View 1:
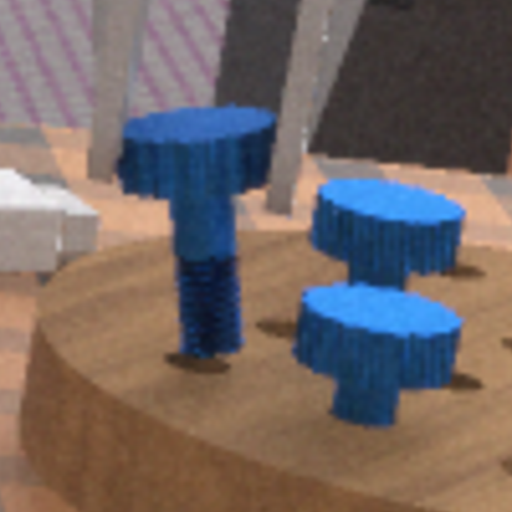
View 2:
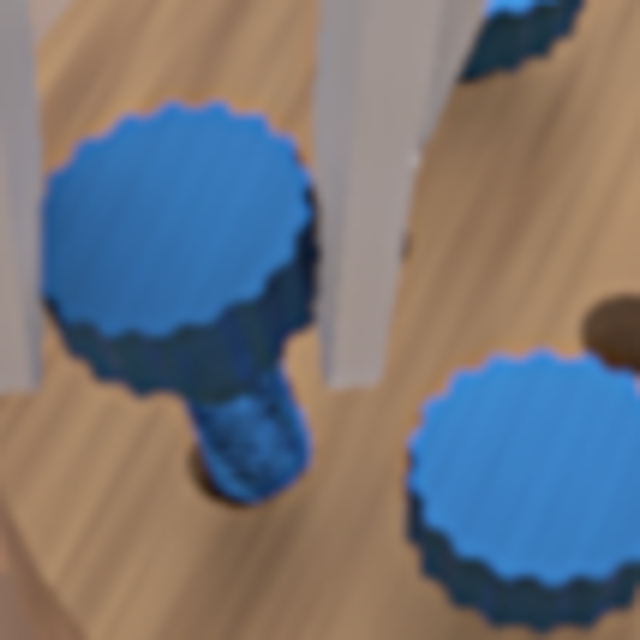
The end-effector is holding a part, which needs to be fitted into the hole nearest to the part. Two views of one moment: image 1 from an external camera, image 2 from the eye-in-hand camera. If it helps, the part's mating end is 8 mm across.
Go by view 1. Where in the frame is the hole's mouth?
(197, 362)
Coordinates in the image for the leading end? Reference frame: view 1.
(212, 349)
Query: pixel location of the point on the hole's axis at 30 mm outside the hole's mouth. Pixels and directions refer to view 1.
(236, 124)
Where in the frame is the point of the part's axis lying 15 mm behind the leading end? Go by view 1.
(203, 228)
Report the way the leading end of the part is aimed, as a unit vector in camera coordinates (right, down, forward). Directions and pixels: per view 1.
[0.09, 0.95, 0.29]
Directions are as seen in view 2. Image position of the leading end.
(262, 458)
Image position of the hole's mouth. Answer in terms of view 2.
(241, 462)
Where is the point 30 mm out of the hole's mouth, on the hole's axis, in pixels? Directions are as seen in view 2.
(240, 195)
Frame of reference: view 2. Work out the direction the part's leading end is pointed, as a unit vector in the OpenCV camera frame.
[0.25, 0.48, 0.84]
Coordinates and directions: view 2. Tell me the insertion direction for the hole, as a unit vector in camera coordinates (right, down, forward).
[0.02, 0.49, 0.87]
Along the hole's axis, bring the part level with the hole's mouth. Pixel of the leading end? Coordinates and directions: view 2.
(262, 476)
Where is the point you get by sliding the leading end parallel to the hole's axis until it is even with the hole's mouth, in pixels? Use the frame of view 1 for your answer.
(209, 368)
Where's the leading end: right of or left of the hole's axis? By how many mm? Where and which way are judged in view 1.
1.5 mm right
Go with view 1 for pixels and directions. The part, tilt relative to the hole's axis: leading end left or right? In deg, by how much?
13 degrees right
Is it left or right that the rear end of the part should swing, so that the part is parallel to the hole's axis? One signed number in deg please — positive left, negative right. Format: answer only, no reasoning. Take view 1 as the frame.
-13
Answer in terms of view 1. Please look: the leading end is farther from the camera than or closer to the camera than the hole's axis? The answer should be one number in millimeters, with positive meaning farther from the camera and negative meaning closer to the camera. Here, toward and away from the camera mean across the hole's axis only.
-1.4
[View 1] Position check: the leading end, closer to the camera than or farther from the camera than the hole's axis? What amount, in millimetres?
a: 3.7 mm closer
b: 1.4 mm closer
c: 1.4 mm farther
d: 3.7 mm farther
b
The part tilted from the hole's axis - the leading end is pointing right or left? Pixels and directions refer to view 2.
Right
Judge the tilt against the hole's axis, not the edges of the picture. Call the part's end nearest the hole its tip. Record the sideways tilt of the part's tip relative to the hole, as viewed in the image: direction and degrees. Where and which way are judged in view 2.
Right, 13°
